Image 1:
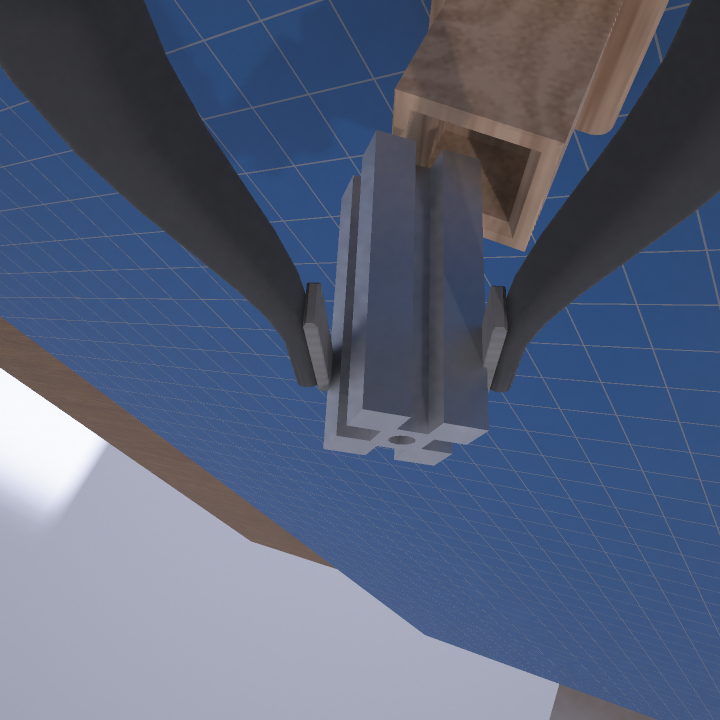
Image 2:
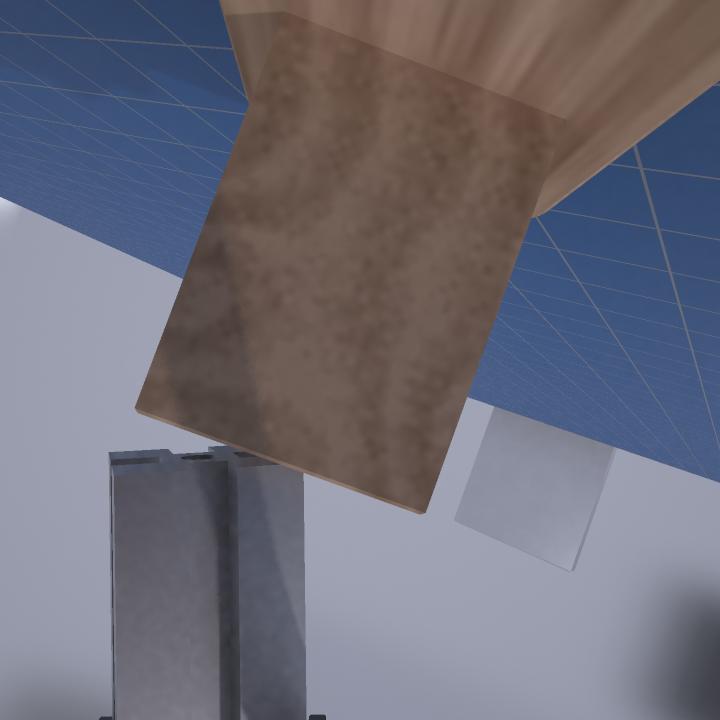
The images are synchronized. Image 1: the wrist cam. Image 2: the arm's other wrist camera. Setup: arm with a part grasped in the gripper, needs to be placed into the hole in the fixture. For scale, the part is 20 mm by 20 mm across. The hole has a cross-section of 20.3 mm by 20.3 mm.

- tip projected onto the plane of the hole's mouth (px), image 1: (416, 162)

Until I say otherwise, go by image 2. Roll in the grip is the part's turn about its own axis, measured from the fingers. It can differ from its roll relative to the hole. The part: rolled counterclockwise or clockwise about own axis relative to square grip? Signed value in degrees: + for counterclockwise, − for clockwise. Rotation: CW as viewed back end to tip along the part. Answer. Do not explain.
-21
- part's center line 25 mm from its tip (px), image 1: (405, 294)
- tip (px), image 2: (199, 457)
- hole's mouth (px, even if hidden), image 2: (288, 449)
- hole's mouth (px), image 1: (464, 178)
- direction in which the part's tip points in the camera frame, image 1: [0.05, -0.90, 0.42]
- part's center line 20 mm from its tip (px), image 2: (201, 623)
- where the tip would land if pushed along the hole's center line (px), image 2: (212, 421)

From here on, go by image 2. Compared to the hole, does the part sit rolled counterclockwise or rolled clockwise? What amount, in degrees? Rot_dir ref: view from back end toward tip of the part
clockwise, 19°

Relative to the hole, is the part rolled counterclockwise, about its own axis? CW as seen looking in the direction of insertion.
no
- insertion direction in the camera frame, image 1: [0.40, -0.82, 0.42]
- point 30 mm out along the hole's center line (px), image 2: (200, 688)
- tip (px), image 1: (408, 179)
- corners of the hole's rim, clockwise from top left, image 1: (418, 121), (527, 157), (505, 229), (410, 196)
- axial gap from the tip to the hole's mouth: 4.5 mm

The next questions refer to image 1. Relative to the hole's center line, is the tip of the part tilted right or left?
left

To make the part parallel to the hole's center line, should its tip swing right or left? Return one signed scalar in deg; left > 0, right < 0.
-21
